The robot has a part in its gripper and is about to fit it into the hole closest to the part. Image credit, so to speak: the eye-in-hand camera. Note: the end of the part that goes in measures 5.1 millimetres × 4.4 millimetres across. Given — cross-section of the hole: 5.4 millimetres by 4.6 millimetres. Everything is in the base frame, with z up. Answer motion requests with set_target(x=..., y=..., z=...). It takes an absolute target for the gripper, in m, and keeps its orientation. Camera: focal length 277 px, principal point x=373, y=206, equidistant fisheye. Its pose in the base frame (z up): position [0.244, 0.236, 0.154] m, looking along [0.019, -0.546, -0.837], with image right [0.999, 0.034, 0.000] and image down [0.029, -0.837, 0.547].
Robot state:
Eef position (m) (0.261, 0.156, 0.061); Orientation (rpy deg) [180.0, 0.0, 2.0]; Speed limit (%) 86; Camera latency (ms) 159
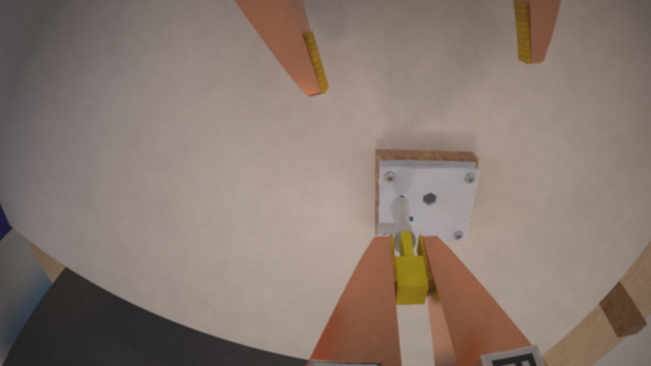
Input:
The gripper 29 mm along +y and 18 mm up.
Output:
set_target(x=0.261, y=0.185, z=0.079)

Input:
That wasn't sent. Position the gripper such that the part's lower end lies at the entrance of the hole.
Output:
set_target(x=0.263, y=0.154, z=0.057)
